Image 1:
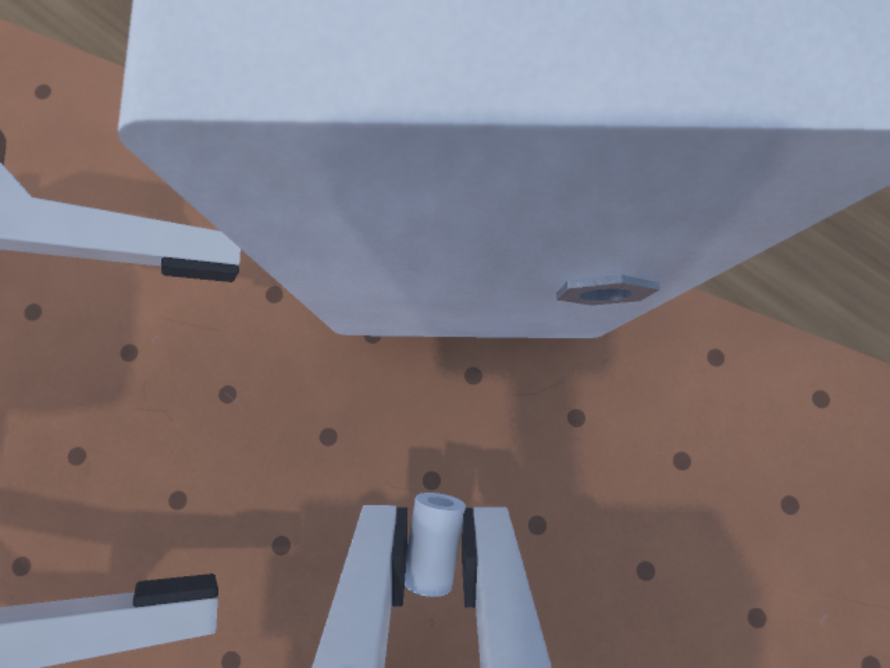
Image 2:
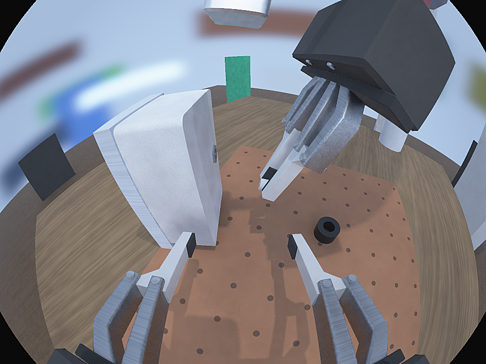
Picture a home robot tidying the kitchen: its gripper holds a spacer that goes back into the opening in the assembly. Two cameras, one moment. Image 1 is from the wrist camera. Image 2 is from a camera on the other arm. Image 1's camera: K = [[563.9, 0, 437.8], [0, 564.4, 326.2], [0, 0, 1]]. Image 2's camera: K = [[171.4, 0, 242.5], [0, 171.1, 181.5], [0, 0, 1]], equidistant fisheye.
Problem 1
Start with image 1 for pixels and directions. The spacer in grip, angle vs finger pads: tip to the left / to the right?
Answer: Right
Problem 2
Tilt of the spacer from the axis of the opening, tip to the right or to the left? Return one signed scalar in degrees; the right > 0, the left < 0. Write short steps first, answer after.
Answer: Tip at (440, 501)
10 mm back along its center line: (432, 551)
If it were straight, that would be at (439, 555)
The difference has a component of 8.9 px to the left
At about 5.09 px/mm, that's 8.9 / 5.09 = 1.7 mm
Its rear end leans asin(1.7 / 10) = 10° that way, so its tip points to the right
=> +10
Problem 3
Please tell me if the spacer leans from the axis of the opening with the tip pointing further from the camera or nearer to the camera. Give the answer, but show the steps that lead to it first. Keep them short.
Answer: If it were straight, the spacer would be seen about 98° from end-on
It's seen about 107° from end-on
Its rear end leans 107 - 98 = 9° further from the camera, so its tip points nearer to the camera
=> Nearer
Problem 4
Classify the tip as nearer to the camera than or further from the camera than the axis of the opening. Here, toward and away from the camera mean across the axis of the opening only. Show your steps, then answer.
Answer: Image 1: tip at (440, 501), opening at (605, 295)
Image 2: tip at (259, 184), opening at (215, 153)
Let g be the gap along the axis, d the offset away from image 1's camera, and s the offset to the right in image 1
s ≈ -31.9 mm
In image 1 it looks 38.7 mm out along the axis: 0.98 g + 0.21 d + 0.03 s = 38.7
In image 2 it looks 25.4 mm across the axis (down is positive): 0.76 d - 0.64 s = 25.4
Solving: g = 39.1 mm, d = 6.6 mm
=> Further
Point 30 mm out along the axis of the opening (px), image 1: (611, 458)
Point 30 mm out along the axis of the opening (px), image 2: (247, 153)
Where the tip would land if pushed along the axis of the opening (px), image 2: (212, 184)
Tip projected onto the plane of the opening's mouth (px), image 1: (442, 304)
